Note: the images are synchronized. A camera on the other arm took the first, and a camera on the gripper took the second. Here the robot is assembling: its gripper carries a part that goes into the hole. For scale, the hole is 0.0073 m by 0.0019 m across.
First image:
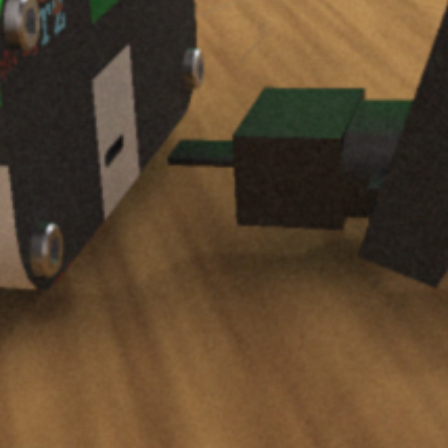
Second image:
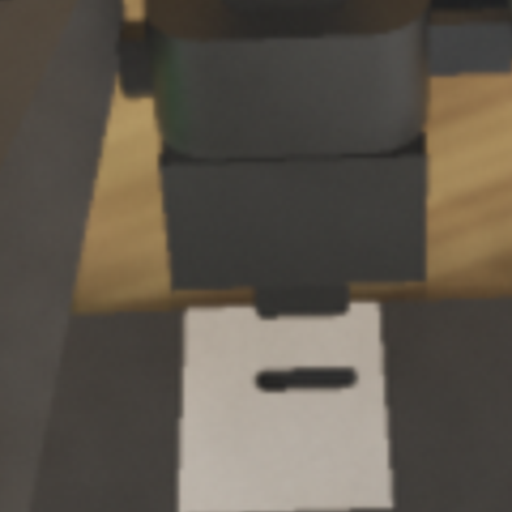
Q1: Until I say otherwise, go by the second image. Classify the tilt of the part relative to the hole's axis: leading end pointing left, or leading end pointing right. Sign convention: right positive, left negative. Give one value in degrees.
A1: -0.2
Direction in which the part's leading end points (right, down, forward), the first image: [-0.91, -0.05, 0.41]
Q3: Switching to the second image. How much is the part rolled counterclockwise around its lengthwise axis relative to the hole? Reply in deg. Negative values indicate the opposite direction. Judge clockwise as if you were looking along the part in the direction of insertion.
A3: 0.0
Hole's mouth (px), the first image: (114, 150)
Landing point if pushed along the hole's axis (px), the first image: (114, 150)
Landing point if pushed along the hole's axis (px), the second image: (305, 378)
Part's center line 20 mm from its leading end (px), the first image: (355, 157)
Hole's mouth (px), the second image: (306, 378)
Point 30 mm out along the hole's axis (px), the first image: (383, 157)
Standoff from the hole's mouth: 7.1 mm
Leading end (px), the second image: (302, 312)
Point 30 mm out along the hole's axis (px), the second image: (288, 63)
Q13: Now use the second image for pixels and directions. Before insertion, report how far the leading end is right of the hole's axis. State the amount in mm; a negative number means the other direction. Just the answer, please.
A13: 0.0
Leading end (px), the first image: (174, 152)
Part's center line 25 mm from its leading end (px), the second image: (288, 37)
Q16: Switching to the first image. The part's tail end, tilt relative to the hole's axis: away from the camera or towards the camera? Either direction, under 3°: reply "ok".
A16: ok
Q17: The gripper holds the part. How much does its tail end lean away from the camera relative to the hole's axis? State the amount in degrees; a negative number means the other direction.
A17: -0.2
